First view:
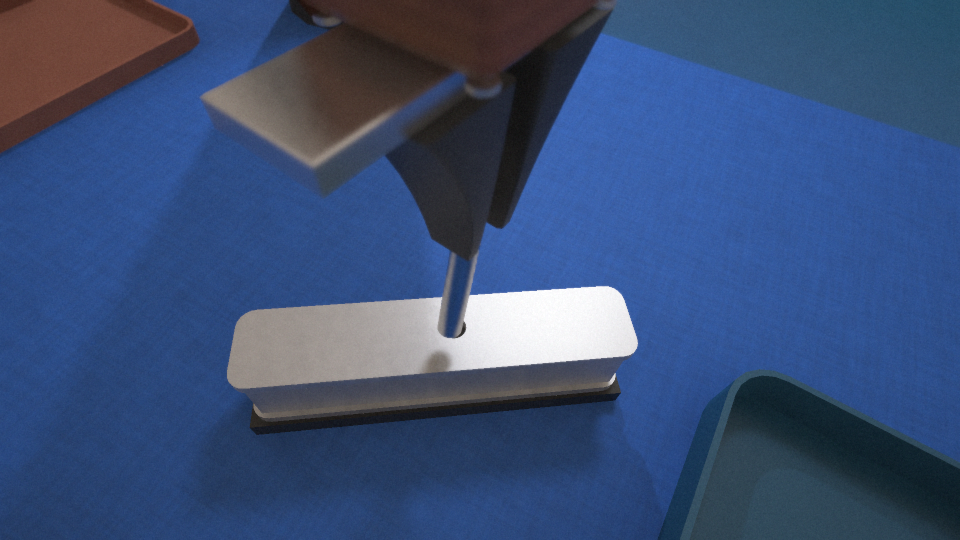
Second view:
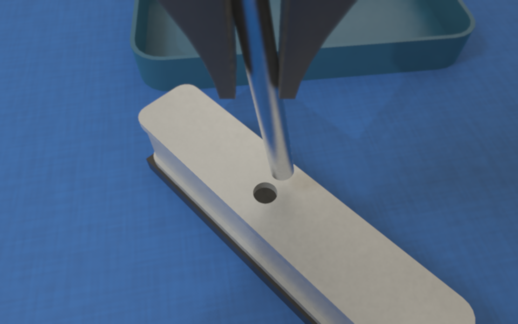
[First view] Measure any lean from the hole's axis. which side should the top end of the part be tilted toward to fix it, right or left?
left
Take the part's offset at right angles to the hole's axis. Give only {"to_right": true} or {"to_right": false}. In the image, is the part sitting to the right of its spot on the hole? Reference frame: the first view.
{"to_right": false}
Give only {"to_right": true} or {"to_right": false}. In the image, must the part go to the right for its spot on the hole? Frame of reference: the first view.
{"to_right": true}
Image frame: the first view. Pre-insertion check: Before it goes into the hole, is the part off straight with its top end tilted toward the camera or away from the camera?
Its top end is tilted 7° away from the camera.
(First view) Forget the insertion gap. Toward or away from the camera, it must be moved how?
Away from the camera
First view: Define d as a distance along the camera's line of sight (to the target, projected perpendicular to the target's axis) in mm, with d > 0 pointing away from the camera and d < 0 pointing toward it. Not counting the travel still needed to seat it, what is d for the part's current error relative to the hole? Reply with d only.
-6.0
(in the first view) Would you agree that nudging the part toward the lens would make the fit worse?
Yes
